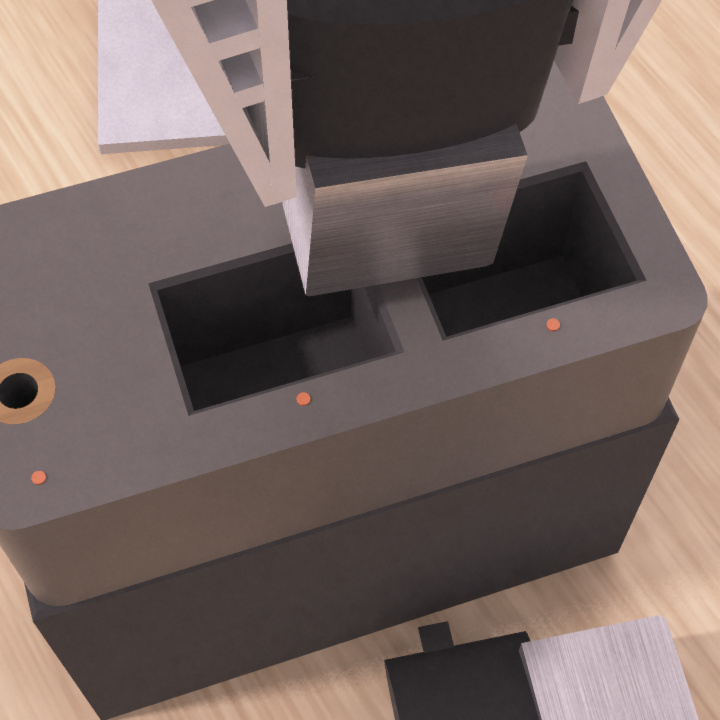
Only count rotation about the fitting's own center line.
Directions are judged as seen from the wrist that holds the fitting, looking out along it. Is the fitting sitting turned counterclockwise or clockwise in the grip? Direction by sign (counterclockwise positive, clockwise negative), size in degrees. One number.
-8
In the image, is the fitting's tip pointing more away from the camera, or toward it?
Away
